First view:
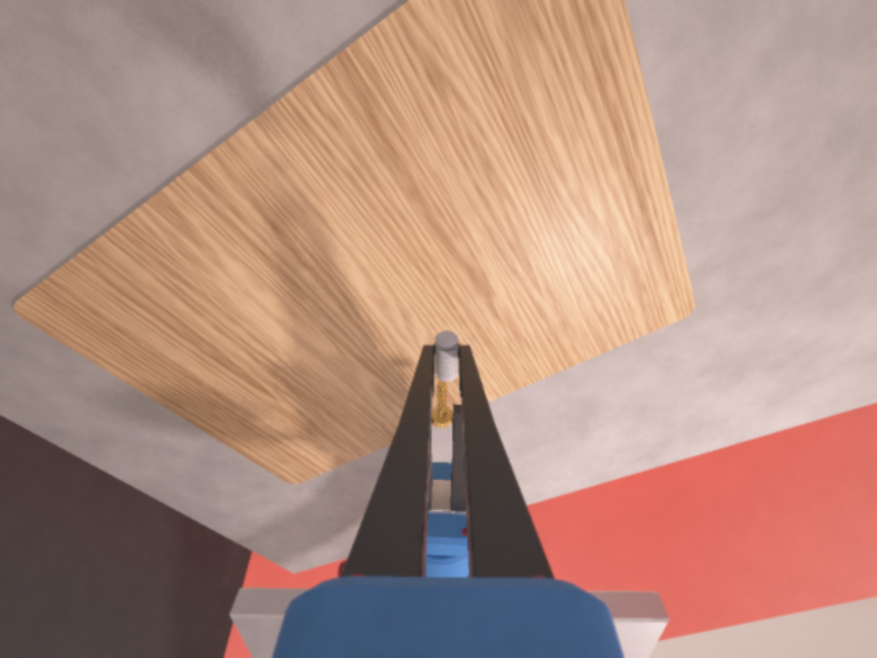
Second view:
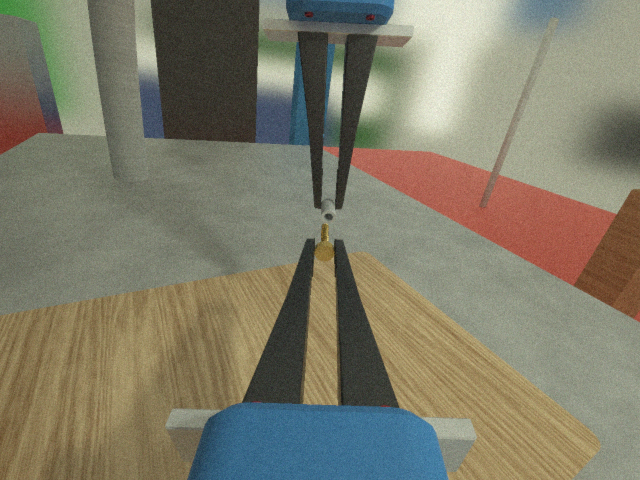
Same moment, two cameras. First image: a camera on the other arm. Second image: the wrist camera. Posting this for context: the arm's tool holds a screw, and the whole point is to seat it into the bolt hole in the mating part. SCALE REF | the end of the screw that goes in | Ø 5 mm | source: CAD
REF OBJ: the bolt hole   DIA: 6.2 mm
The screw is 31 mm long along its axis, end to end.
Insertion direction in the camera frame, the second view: [0.01, -0.49, 0.87]
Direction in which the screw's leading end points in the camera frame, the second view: [0.03, -0.55, 0.84]
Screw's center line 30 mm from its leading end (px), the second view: (324, 252)
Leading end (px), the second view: (325, 226)
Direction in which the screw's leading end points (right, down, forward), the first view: [0.00, -0.70, -0.71]
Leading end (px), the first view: (442, 383)
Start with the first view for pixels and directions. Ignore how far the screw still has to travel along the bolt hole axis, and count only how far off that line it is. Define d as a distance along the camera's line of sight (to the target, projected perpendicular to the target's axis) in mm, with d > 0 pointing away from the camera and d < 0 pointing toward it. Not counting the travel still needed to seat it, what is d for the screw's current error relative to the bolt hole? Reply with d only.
2.1
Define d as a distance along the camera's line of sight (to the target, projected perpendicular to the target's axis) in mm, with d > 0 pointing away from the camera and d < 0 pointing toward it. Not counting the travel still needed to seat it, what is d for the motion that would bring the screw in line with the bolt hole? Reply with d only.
-2.1
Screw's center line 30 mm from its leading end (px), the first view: (442, 417)
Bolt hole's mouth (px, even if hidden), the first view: (446, 373)
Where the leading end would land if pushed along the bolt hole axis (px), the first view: (441, 370)
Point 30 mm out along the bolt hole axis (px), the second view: (329, 238)
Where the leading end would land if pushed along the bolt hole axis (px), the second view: (324, 219)
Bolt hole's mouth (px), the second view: (328, 217)
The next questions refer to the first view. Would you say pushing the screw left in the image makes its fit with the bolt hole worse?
Yes
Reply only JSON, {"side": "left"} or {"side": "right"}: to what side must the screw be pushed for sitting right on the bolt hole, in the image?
{"side": "right"}
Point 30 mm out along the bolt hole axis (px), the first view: (447, 412)
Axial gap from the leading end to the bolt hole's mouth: 10.0 mm
